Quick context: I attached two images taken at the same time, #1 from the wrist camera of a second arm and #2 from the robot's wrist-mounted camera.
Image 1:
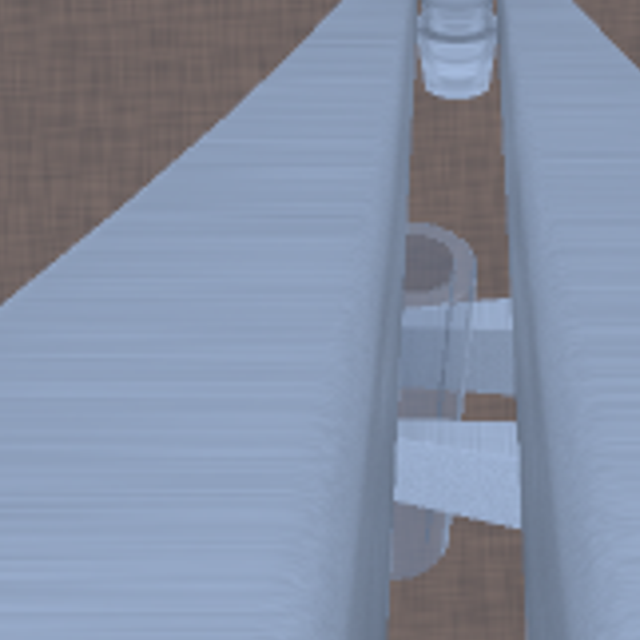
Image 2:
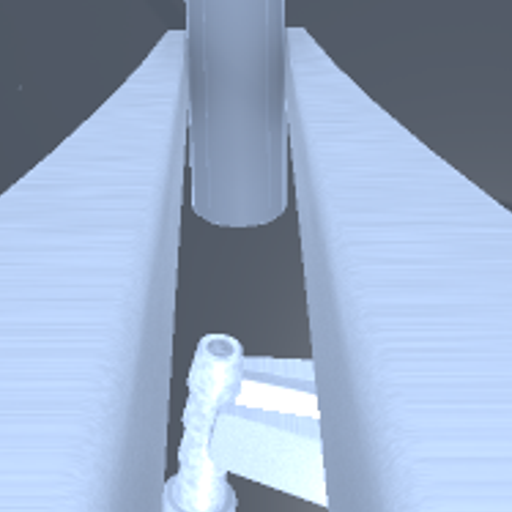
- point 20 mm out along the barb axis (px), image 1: (457, 259)
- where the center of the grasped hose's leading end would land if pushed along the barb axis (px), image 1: (411, 83)
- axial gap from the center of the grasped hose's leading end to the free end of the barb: 20.3 mm
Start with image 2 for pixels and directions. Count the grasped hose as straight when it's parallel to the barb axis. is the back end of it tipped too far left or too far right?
left
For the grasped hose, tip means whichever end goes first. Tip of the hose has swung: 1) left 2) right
2
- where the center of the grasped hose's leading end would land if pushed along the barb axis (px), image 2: (221, 328)
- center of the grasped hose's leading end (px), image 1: (414, 263)
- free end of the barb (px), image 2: (220, 347)
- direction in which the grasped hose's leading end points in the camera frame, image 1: [0.07, -0.83, -0.55]
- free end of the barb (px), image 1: (457, 82)
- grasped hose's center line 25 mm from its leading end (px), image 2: (235, 29)
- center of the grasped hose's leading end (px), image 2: (239, 205)
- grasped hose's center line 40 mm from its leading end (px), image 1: (393, 525)
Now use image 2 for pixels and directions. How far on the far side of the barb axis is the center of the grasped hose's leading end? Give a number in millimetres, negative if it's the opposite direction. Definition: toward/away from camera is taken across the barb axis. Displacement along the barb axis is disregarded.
4.2
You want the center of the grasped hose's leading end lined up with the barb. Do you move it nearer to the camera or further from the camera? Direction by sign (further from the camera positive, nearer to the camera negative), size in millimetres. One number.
-4.2
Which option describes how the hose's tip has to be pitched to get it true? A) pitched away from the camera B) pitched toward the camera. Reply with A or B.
A
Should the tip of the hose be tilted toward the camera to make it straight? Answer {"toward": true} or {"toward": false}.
{"toward": false}
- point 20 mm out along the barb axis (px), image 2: (237, 224)
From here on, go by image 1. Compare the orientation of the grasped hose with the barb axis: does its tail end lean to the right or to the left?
left
